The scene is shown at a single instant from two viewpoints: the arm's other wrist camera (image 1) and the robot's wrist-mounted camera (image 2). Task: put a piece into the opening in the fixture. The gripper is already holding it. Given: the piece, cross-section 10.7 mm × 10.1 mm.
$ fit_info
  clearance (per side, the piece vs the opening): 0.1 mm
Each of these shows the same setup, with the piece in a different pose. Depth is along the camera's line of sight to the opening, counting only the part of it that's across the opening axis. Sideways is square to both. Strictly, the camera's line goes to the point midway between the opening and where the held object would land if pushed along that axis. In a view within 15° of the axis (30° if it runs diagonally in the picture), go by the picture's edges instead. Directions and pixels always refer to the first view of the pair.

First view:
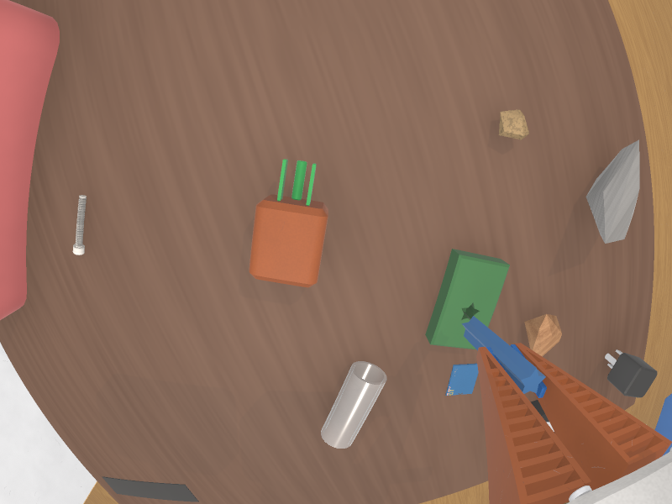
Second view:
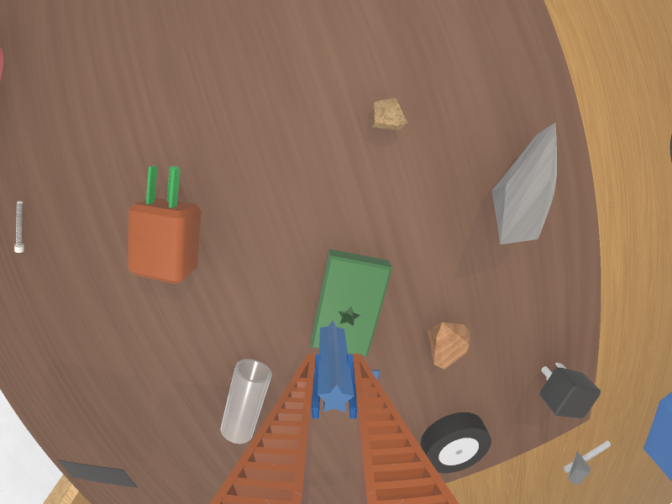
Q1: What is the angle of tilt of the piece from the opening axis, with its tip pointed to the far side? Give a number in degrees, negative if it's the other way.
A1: 5
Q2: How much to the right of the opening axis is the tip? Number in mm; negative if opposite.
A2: -3.8
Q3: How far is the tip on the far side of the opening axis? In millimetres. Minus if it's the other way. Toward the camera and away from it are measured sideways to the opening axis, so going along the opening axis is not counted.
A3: -8.5
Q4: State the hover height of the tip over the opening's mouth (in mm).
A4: 22.3 mm

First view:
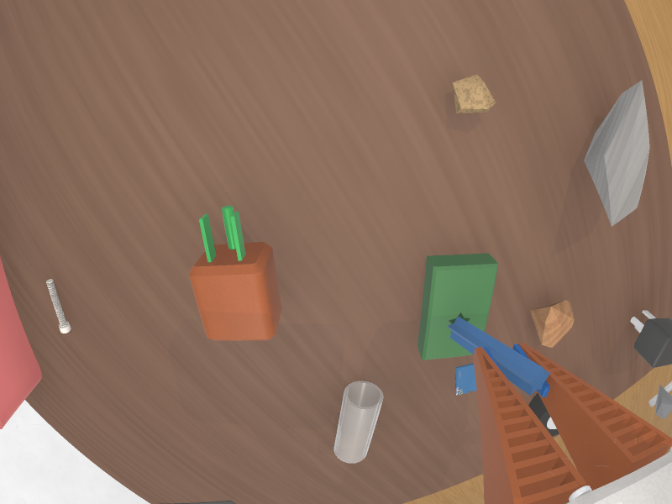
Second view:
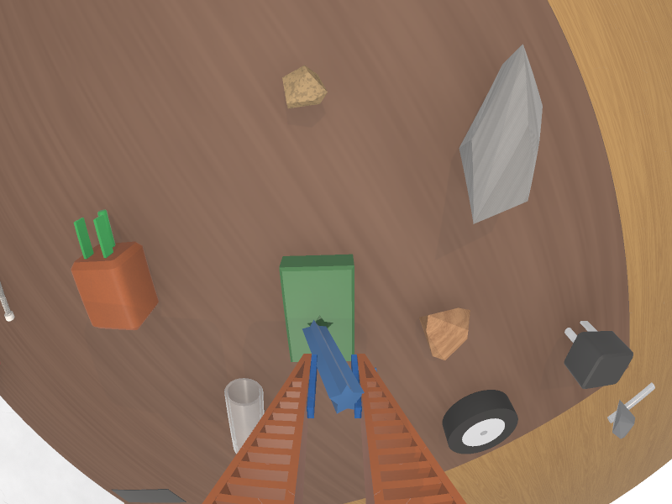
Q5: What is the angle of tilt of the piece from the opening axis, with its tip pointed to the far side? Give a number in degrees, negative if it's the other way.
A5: 4
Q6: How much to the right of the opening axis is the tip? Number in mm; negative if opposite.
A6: -2.0
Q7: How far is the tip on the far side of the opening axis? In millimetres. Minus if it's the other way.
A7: -1.5
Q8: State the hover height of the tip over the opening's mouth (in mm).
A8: 3.8 mm

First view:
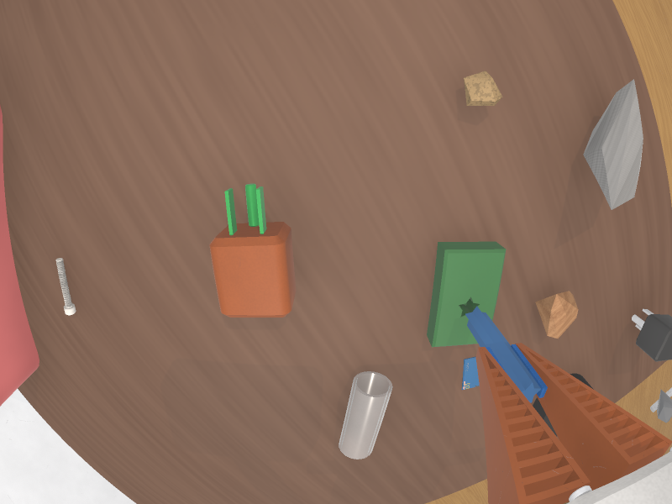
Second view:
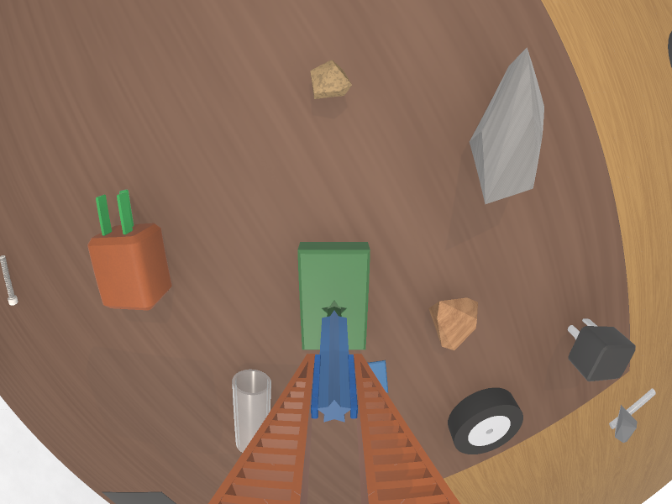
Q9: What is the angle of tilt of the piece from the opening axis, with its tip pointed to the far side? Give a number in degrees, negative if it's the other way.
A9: 0
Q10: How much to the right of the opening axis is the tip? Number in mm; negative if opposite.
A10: 0.0
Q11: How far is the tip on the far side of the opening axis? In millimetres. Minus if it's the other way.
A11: 0.0
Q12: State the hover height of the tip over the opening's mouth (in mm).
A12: 8.2 mm
